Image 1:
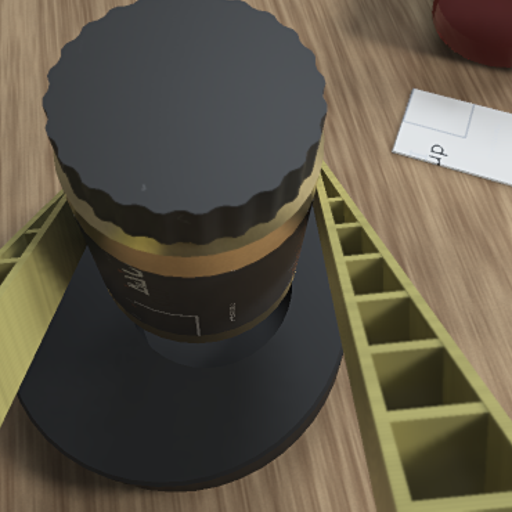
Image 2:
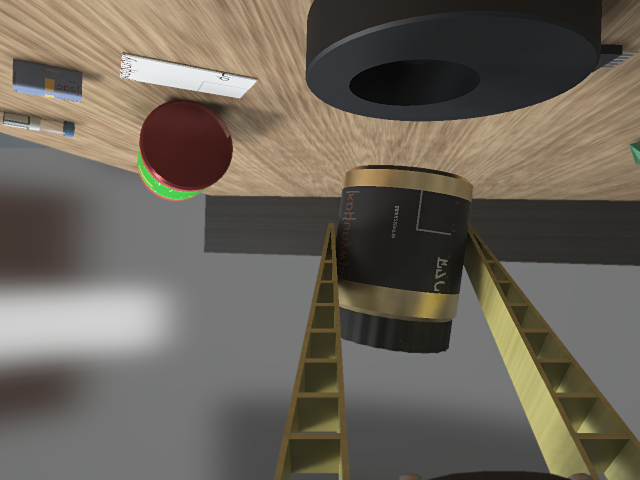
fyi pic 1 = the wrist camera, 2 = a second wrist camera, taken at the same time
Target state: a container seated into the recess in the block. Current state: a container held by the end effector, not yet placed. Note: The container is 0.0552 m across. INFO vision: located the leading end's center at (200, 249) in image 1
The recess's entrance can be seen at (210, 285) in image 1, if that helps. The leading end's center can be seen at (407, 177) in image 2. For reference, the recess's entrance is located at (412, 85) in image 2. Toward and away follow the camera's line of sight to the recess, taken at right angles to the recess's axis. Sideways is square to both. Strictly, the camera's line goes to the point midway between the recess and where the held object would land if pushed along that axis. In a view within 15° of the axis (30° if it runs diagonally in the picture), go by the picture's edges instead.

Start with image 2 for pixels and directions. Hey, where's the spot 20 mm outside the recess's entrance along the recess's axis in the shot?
(411, 130)

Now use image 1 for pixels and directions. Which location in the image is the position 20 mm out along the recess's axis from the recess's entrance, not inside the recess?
(202, 262)

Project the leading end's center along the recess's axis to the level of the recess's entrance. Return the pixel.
(217, 299)

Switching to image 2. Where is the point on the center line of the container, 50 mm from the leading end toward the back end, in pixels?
(392, 291)

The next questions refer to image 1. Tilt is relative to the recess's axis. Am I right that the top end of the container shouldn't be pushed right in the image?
Yes

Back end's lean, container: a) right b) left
a

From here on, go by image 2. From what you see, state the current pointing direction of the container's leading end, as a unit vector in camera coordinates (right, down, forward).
[0.13, -0.99, -0.01]

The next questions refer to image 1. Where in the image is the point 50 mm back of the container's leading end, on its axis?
(192, 151)

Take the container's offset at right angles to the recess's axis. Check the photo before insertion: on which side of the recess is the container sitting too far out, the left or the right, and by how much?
The right, 0.7 mm

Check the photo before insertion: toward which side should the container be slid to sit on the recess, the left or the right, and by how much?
The left, 0.7 mm

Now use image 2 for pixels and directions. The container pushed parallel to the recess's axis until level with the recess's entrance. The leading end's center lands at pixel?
(410, 81)

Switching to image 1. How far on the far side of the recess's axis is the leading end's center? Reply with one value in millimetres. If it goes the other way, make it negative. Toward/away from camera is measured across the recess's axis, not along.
-6.0

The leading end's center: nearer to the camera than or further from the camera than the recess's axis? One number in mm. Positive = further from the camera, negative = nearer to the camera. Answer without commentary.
-6.0

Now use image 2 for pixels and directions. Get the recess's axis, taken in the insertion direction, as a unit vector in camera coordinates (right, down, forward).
[0.03, -1.00, 0.00]
